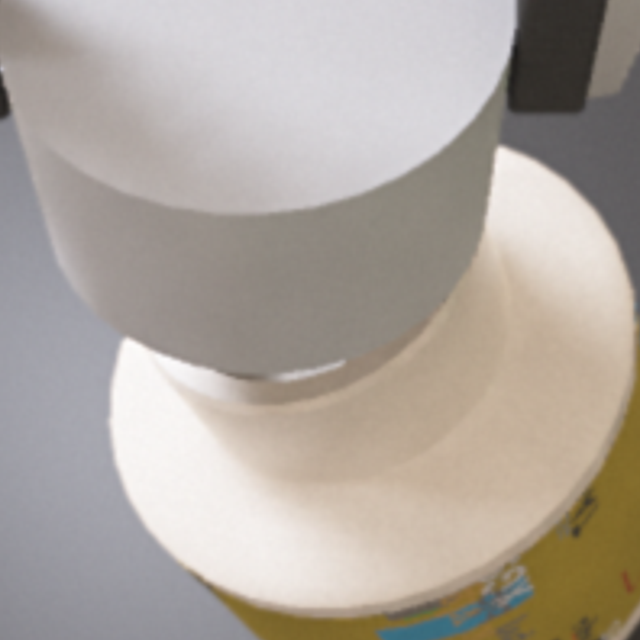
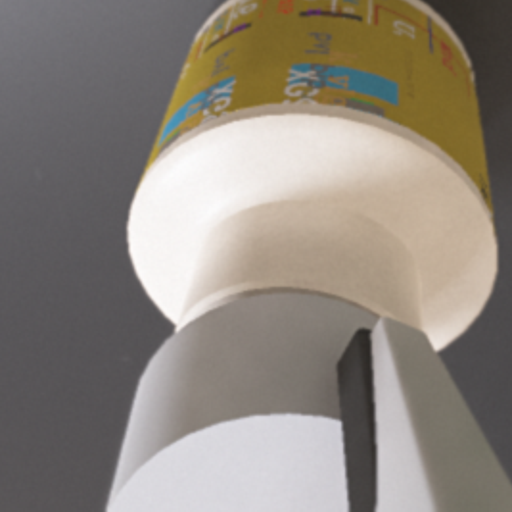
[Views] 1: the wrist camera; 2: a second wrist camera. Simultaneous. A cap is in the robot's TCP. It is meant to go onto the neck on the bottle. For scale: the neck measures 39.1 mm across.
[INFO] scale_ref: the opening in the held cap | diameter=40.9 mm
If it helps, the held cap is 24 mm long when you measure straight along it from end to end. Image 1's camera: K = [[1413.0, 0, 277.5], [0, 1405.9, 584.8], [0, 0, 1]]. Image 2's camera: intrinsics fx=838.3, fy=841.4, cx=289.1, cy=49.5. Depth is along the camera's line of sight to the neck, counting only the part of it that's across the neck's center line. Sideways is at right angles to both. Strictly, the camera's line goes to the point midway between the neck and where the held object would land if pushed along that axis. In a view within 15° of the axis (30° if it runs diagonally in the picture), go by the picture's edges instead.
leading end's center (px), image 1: [266, 189]
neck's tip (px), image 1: [296, 249]
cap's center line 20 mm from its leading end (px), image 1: [255, 37]
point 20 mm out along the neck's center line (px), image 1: [226, 126]
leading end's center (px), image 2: [286, 425]
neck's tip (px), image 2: [296, 370]
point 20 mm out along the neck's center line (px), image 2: [281, 499]
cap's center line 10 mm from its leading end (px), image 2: [286, 480]
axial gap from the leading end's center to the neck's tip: 9.5 mm
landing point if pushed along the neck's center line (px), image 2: [293, 368]
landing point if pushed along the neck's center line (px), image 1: [297, 244]
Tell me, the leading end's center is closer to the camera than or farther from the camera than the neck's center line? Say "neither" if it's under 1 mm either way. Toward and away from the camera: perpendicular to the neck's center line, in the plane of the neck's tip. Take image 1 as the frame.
neither
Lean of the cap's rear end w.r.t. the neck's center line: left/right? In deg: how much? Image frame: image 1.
right, 16 degrees
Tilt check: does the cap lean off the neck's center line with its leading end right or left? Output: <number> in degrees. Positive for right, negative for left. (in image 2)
-5
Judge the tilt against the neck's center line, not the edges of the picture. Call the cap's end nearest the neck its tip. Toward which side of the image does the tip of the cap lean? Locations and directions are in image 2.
Left
